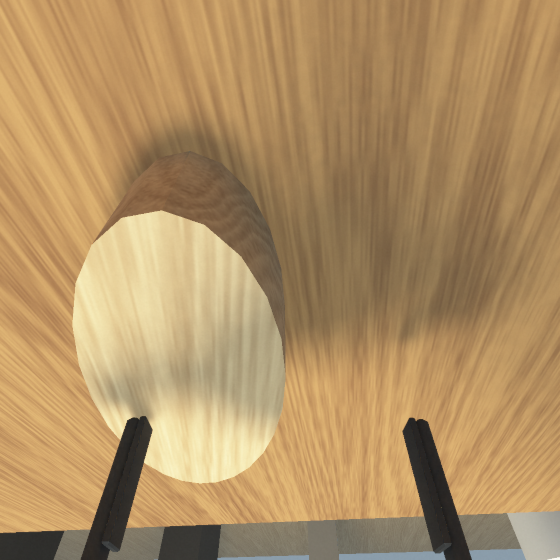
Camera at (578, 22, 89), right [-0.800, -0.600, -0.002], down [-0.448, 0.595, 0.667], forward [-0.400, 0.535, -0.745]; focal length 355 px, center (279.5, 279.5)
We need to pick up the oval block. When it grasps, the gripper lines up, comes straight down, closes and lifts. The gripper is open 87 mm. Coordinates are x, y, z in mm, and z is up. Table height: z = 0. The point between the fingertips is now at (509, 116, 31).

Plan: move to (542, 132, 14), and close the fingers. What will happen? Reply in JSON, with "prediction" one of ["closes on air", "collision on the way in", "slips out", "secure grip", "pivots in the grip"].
{"prediction": "secure grip"}

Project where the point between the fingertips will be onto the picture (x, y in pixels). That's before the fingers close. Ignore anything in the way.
(177, 366)
